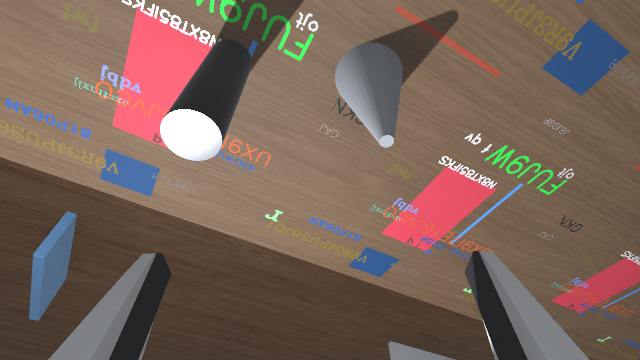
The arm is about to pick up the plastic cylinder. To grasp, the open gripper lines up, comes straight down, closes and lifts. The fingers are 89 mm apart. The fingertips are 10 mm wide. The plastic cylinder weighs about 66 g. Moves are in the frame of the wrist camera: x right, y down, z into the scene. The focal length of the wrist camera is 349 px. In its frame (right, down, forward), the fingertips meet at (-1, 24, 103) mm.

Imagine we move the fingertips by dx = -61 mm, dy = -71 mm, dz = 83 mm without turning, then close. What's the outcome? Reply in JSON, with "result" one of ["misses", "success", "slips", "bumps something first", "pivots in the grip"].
{"result": "success"}

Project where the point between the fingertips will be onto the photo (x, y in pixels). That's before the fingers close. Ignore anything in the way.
(203, 92)

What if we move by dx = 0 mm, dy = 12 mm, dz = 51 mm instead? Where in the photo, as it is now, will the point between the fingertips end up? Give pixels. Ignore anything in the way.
(318, 262)

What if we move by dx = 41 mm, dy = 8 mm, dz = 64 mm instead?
(404, 248)

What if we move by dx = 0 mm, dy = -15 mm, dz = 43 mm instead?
(318, 202)

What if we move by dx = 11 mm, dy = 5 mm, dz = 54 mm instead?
(342, 244)

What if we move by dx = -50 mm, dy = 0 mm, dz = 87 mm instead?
(227, 224)

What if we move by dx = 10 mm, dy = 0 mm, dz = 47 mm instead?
(341, 237)
